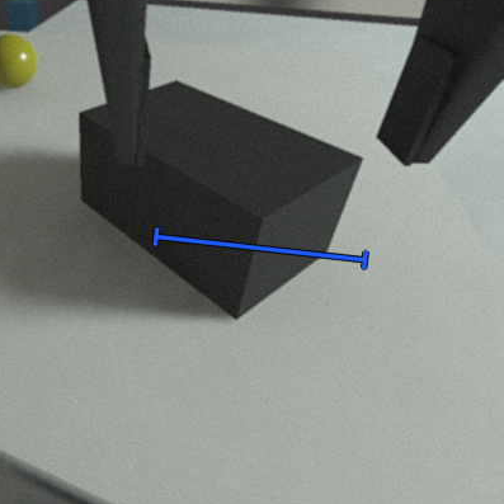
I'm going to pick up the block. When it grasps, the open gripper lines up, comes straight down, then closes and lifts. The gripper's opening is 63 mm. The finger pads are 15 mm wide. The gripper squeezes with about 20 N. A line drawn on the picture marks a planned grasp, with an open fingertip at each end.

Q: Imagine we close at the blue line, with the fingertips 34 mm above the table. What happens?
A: It slips out as the fingers close.
